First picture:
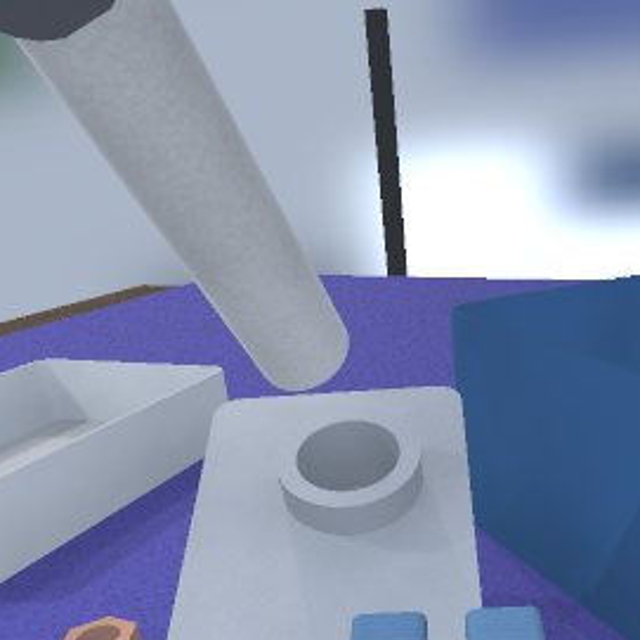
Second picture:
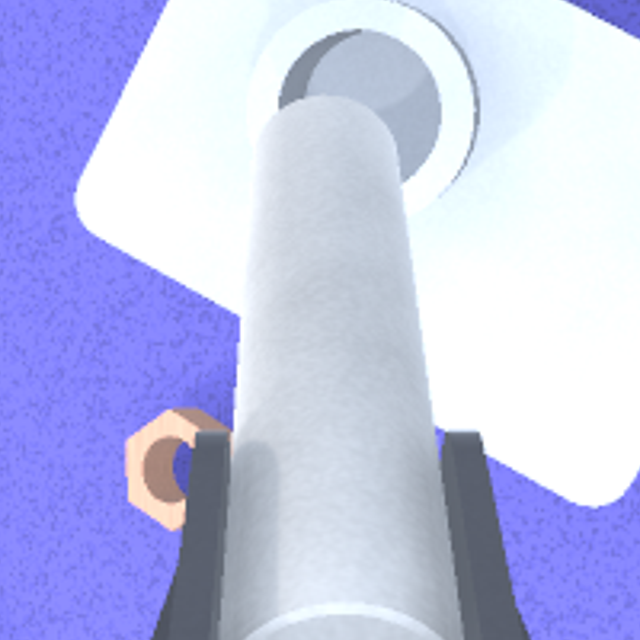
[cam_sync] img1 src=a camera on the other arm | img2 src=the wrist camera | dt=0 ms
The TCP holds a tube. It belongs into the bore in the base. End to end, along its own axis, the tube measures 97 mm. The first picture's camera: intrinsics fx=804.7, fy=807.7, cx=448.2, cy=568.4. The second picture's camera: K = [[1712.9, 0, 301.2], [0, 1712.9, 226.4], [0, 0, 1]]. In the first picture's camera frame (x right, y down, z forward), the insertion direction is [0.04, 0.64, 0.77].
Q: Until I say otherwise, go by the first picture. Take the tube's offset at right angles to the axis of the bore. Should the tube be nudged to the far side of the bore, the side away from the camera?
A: Yes

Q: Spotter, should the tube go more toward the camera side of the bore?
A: No

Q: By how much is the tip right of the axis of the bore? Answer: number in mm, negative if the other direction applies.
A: -5

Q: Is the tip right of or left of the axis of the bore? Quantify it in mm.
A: 5 mm left

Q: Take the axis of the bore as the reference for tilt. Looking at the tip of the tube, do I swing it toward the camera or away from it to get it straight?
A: Toward

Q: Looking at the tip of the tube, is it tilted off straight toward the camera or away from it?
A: Away

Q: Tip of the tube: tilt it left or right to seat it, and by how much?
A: Left by 14°

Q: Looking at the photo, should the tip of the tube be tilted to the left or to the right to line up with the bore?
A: To the left.

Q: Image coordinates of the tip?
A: [304, 350]

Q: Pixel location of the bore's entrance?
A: [348, 454]

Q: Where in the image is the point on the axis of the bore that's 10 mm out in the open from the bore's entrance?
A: [341, 417]

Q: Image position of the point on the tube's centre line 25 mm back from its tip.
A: [243, 254]

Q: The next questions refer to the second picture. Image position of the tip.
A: [325, 163]

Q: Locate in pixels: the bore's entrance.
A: [358, 112]

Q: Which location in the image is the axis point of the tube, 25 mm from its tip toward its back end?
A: [328, 254]

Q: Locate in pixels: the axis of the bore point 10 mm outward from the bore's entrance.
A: [347, 116]

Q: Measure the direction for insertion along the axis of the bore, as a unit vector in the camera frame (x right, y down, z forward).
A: [0.19, -0.11, 0.98]

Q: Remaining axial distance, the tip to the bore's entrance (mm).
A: 28 mm

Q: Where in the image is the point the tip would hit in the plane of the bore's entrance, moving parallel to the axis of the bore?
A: [361, 149]

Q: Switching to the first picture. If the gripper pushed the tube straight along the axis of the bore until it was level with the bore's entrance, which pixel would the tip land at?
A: [328, 464]

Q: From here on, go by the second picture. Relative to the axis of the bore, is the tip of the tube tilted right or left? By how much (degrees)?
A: 10° left

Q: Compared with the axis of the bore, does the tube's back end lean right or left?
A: right
